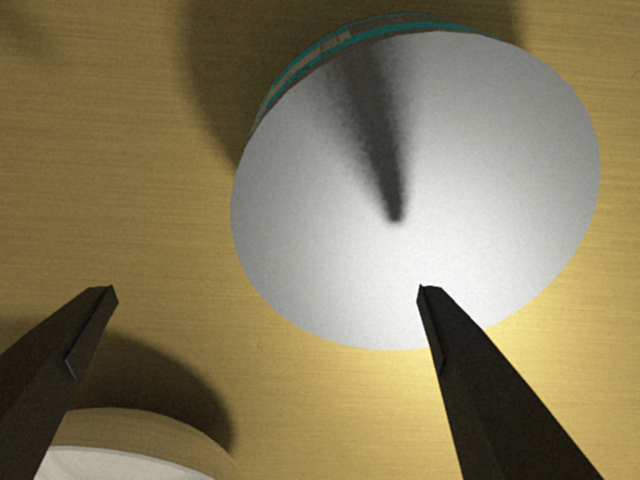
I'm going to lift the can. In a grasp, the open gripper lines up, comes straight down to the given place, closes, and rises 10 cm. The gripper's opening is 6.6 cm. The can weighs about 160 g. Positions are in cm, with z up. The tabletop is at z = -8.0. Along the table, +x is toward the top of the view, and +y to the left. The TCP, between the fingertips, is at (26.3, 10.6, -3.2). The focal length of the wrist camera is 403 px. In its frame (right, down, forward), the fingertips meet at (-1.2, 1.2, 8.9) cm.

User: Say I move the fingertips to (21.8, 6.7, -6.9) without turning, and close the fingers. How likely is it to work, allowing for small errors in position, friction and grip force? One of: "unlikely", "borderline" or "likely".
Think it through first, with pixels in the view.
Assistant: Open fingertips: (303, 315) and (485, 314)
Their height above the table: 1.1 cm
Way in: clear.
Between the pads: nothing. They close 0.7 cm to the side of it.
Answer: unlikely
